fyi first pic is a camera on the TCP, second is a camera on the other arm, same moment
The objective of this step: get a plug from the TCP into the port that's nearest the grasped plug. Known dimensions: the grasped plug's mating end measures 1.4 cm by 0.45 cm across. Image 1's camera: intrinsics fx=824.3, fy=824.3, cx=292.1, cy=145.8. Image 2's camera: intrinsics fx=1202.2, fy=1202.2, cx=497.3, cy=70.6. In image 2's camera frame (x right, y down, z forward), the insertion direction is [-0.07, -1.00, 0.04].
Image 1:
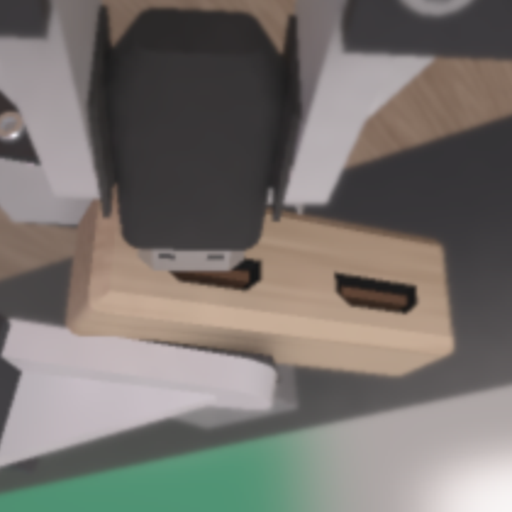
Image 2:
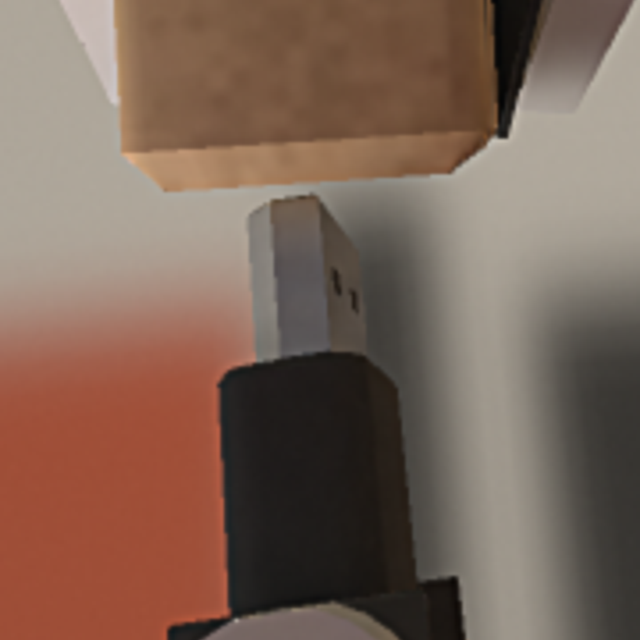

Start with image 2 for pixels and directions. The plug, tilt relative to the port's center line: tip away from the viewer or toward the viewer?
Away
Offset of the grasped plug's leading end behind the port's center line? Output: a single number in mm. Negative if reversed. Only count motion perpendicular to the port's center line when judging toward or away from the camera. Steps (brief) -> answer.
Image 2: tip at (303, 227), port at (310, 173)
Image 1: tip at (191, 256), port at (213, 269)
Let g be the gap along the axis, d the offset away from image 2's camera, and s the offset to the right in image 2
s ≈ -0.6 mm
In image 2 it looks 3.2 mm out along the axis: 1.0 g - 0.03 d = 3.2
In image 1 it looks -3.4 mm across the axis (down is positive): 0.85 d - 0.52 s = -3.4
Solving: g = 3.1 mm, d = -4.4 mm
Answer: -4.4
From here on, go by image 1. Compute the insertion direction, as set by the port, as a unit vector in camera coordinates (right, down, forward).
[-0.43, 0.45, 0.78]
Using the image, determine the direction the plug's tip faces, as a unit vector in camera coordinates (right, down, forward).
[-0.12, 0.56, 0.82]
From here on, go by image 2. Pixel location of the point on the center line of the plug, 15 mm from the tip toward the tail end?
(323, 485)
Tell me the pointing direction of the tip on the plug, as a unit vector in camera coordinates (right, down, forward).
[-0.13, -0.92, 0.36]
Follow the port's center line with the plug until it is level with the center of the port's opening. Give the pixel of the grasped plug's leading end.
(300, 176)
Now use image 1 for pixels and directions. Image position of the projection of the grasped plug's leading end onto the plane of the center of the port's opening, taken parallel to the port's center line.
(183, 263)
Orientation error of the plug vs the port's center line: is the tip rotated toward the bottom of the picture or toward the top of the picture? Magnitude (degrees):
4 degrees down
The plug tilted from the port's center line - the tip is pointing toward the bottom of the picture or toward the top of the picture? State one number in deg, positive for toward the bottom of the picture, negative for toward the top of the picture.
+4
